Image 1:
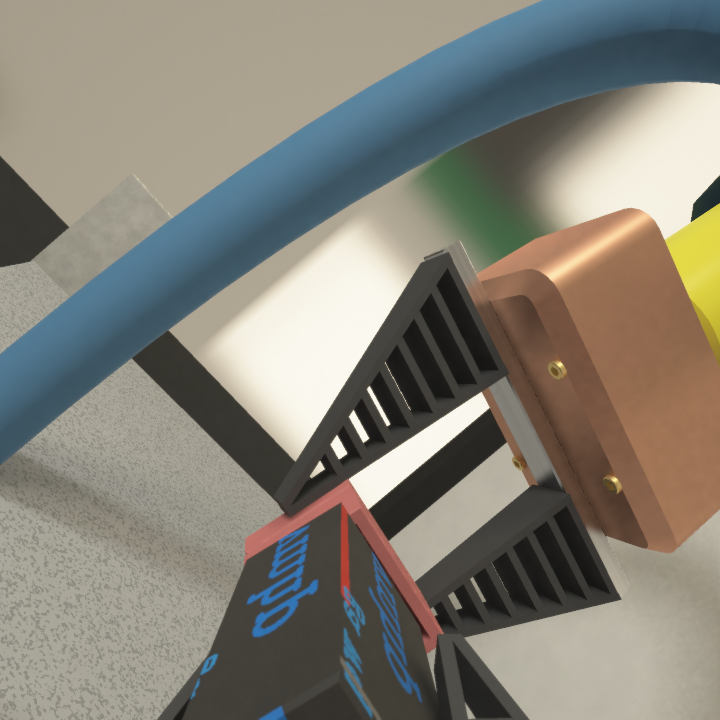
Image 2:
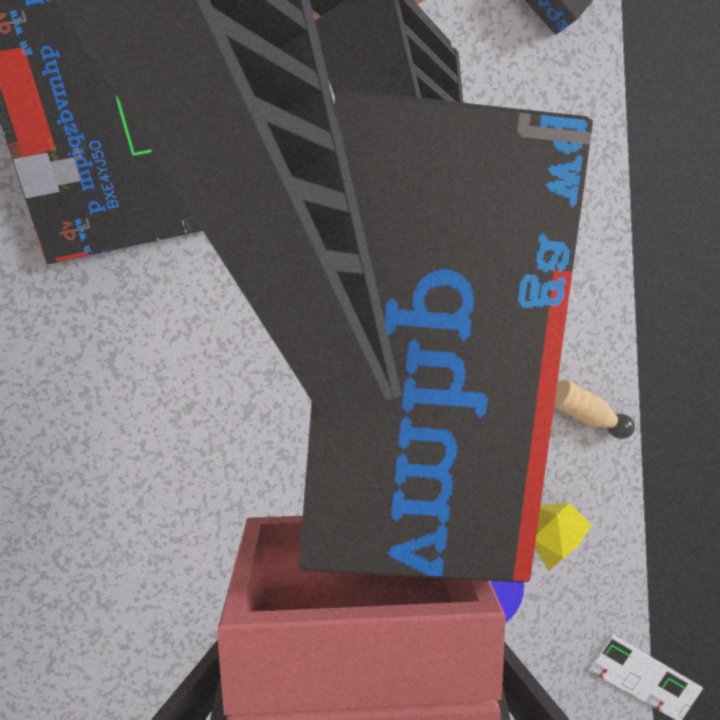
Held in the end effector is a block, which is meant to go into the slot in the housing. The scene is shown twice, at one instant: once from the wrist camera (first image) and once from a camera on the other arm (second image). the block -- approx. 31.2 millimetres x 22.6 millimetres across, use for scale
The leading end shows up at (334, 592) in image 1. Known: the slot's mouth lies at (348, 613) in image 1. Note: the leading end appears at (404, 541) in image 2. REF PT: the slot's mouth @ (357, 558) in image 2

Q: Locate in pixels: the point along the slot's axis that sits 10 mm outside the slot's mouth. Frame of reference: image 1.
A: (356, 639)
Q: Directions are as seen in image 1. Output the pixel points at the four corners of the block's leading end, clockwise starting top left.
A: (251, 559), (340, 505), (415, 624), (327, 677)
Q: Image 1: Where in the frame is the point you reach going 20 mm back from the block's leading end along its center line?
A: (332, 643)
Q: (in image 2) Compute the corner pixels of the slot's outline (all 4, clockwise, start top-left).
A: (260, 523), (446, 516), (479, 601), (242, 612)
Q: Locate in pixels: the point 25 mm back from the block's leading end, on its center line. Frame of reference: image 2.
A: (421, 379)
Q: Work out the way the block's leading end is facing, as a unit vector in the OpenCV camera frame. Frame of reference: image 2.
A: [-0.09, 0.99, 0.14]
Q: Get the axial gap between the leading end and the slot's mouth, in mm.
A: 2.7
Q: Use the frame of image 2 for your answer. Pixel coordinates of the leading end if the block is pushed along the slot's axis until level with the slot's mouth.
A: (404, 557)
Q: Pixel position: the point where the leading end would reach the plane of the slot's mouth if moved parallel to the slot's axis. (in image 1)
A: (332, 586)
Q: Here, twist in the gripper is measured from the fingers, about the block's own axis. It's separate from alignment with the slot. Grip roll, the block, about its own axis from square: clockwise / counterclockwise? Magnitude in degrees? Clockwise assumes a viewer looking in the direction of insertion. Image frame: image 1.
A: 31 degrees counterclockwise
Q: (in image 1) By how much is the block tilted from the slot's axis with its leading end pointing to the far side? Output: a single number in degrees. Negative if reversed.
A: 4
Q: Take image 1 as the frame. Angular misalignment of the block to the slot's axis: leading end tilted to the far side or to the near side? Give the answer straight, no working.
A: far side
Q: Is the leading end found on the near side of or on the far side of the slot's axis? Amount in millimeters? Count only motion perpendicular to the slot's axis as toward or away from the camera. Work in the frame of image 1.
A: 6.9 mm to the near side
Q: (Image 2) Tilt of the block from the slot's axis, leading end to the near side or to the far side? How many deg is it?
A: 6 degrees to the near side
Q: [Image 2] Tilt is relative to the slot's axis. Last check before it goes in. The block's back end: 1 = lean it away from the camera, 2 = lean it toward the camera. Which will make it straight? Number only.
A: 2
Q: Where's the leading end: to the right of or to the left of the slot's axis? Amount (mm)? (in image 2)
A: 7.2 mm right
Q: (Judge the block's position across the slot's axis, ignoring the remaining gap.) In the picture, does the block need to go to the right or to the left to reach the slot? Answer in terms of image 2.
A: It needs to go to the left.
